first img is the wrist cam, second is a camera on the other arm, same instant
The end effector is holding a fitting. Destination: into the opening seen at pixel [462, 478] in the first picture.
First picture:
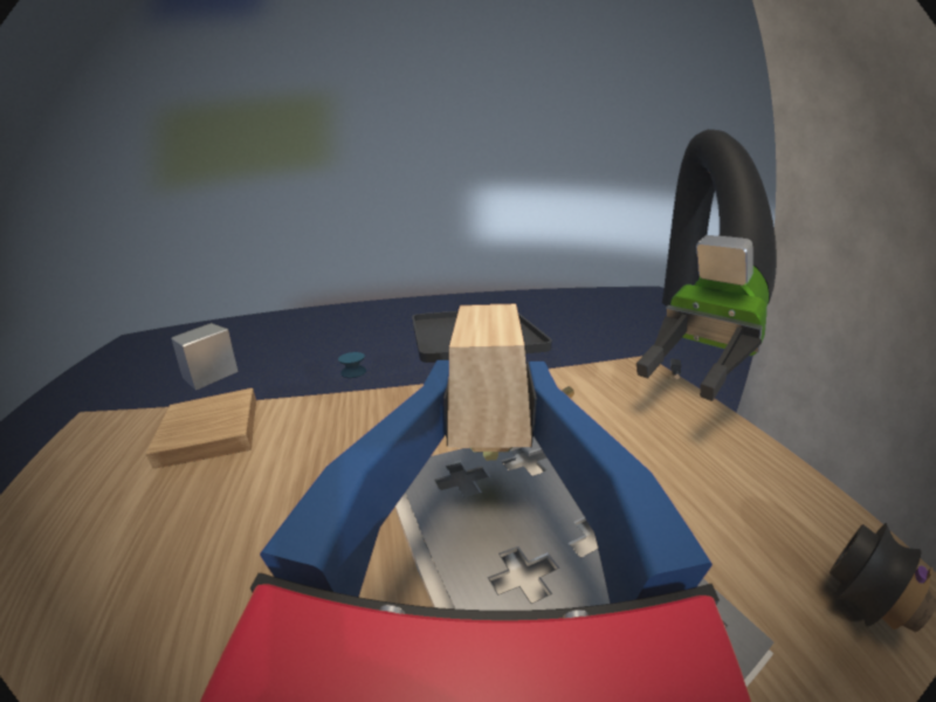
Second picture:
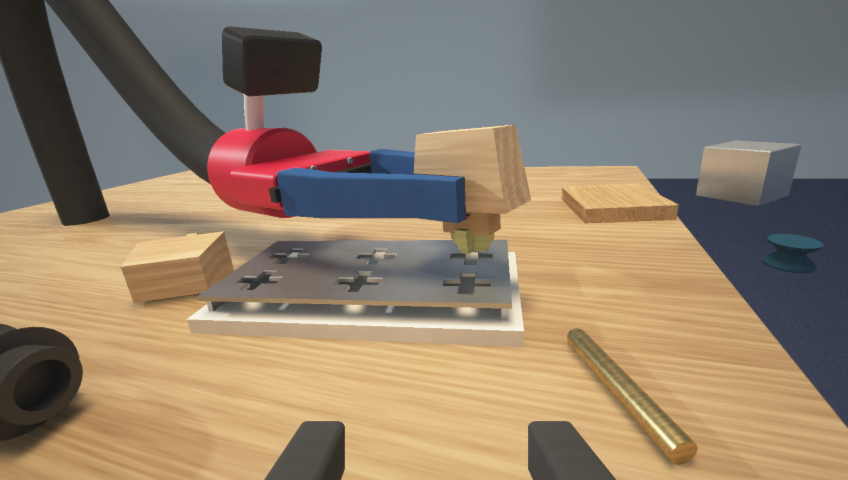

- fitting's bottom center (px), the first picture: (491, 449)
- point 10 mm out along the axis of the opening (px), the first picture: (461, 462)
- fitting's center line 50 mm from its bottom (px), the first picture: (488, 359)
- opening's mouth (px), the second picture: (471, 256)
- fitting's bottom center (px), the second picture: (473, 249)
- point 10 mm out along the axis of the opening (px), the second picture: (470, 241)
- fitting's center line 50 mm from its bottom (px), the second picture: (467, 161)
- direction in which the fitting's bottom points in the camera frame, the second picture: [0.10, 0.96, 0.28]
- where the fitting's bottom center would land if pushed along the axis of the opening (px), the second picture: (473, 267)
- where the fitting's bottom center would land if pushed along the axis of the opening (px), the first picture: (491, 466)

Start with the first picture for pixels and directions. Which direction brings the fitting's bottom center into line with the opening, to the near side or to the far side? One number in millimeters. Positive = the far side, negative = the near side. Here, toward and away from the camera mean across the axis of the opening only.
-8.9

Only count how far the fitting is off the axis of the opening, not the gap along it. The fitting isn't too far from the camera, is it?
Yes, it is.

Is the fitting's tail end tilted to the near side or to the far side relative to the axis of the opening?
near side

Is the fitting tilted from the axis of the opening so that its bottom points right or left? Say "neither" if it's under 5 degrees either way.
neither

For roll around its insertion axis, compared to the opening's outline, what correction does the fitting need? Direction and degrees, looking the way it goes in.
Counterclockwise 26°

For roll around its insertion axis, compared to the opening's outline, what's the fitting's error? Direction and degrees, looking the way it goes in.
Clockwise 26°

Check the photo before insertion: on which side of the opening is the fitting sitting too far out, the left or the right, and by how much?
The right, 14.4 mm

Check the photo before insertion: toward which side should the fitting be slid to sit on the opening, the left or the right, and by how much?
The left, 14.4 mm

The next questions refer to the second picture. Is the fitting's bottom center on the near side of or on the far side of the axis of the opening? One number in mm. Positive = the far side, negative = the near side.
-16.9
